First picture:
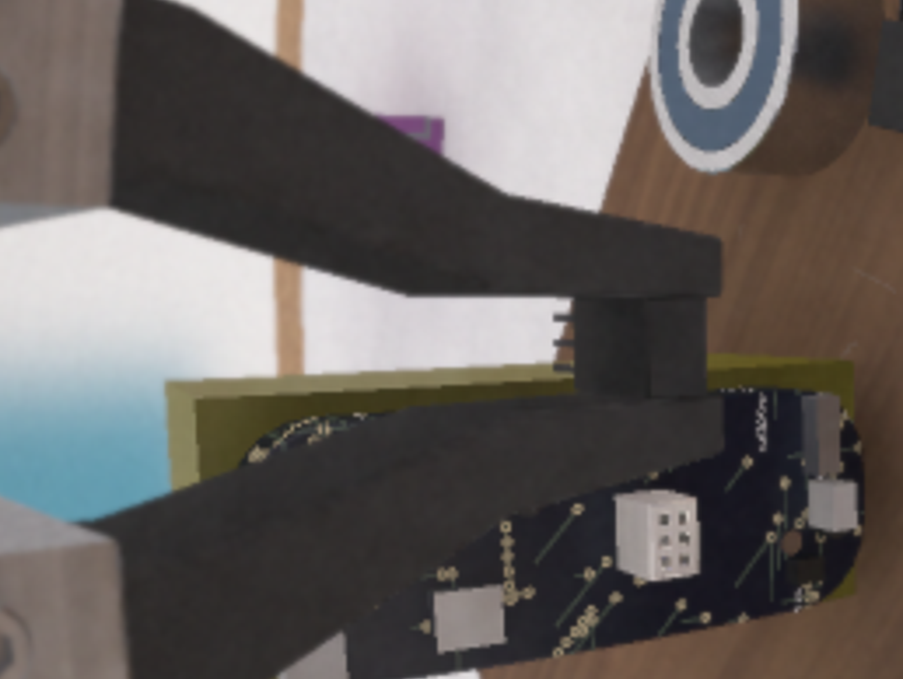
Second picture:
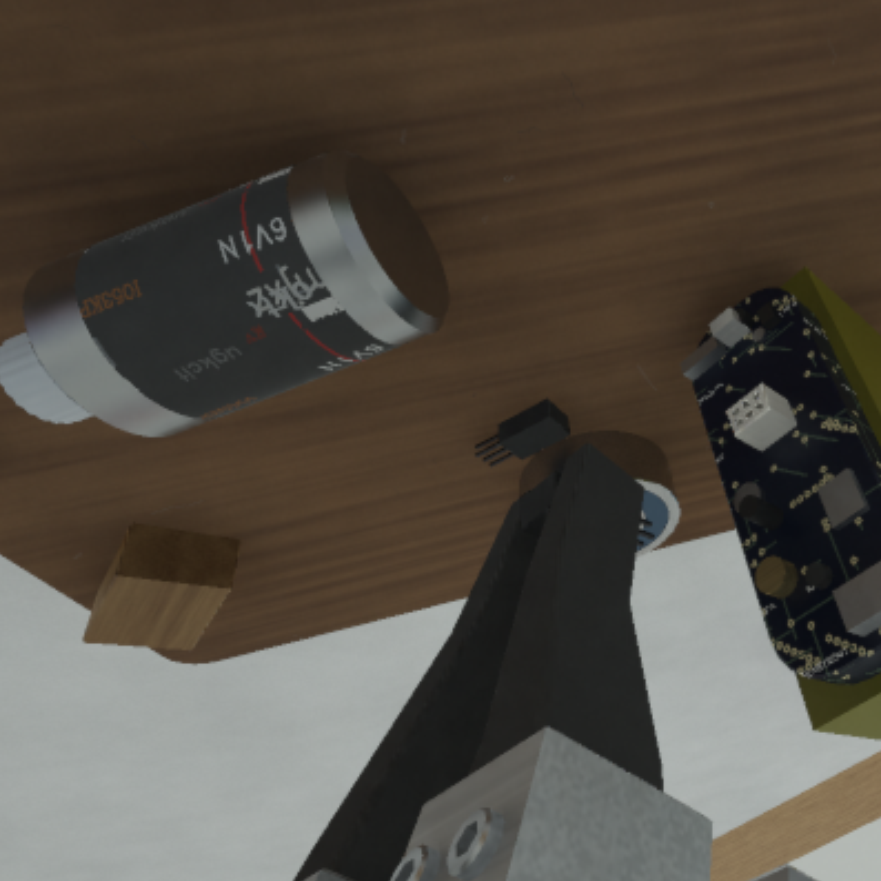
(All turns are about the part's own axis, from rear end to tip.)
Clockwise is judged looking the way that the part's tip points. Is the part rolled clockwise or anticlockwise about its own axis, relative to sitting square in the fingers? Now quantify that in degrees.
0°
